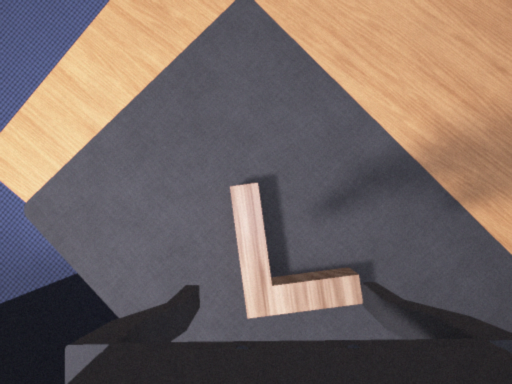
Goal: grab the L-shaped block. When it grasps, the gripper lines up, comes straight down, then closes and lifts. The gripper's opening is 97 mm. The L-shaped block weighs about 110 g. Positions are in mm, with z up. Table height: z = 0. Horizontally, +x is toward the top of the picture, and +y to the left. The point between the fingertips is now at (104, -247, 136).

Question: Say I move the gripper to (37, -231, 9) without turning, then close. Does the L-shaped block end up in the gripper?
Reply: No.

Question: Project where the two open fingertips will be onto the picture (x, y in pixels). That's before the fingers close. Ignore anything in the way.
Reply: (213, 316) and (303, 315)

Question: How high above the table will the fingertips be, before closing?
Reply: 9 mm

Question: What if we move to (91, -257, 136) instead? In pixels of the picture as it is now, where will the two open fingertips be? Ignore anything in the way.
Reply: (217, 319) and (380, 317)

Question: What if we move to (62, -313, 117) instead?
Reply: (305, 351) and (453, 349)
